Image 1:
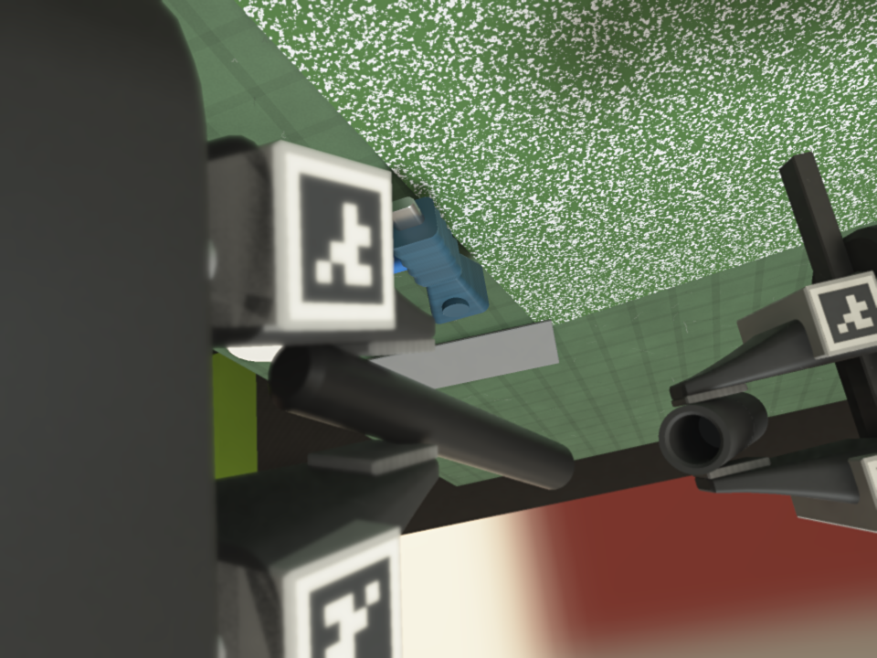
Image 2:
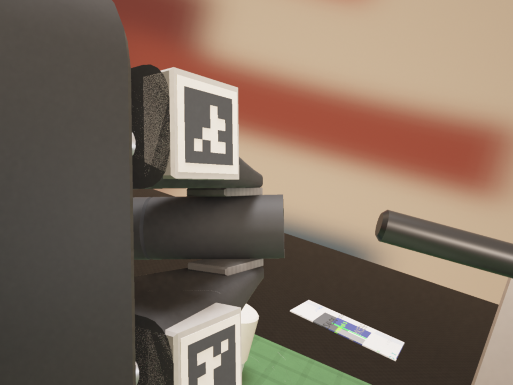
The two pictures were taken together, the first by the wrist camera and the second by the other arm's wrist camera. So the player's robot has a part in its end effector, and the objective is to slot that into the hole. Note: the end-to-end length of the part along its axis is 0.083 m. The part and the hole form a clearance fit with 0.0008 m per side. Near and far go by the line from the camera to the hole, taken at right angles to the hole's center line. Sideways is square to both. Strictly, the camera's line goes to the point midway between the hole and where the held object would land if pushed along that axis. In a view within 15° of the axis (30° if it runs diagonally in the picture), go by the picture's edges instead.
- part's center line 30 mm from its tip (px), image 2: [474, 250]
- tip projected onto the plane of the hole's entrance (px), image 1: [600, 450]
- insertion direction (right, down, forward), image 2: [-1.00, 0.02, 0.07]
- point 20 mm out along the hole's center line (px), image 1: [672, 449]
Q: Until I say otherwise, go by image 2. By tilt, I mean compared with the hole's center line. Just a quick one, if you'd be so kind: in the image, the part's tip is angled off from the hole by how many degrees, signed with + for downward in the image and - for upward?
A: -17°
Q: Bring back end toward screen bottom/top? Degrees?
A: Toward screen top, 17°
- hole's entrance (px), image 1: [693, 439]
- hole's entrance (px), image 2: [283, 226]
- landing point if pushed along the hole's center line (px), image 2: [284, 225]
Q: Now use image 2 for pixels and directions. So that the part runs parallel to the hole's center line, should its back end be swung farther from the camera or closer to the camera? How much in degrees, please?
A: farther, 1°
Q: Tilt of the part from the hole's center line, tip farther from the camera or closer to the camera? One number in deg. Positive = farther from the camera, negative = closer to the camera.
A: 1
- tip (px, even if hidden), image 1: [555, 466]
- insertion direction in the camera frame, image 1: [0.54, 0.03, 0.84]
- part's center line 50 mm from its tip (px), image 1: [429, 421]
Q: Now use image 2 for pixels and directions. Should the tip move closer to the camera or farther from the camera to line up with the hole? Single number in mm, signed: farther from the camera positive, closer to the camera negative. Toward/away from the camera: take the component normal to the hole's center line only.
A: -23.6
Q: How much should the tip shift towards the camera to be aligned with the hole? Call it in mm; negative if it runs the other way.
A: 23.6
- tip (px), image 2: [379, 224]
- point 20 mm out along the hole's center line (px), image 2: [360, 225]
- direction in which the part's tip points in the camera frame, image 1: [0.55, 0.31, 0.78]
